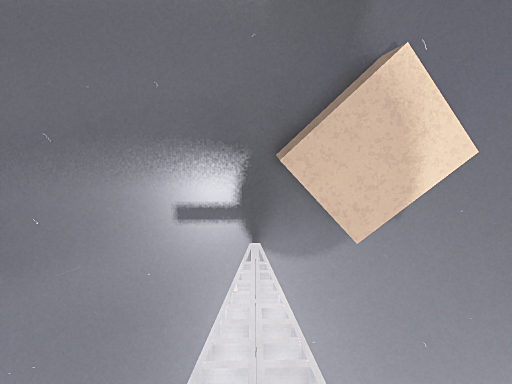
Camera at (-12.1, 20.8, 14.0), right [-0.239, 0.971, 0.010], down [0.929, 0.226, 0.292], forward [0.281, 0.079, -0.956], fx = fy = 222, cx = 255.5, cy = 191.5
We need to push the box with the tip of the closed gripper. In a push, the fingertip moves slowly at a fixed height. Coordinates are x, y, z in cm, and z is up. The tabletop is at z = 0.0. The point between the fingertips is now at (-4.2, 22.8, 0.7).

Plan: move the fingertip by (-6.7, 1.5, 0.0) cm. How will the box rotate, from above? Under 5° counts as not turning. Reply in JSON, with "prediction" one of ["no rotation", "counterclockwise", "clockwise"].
{"prediction": "clockwise"}
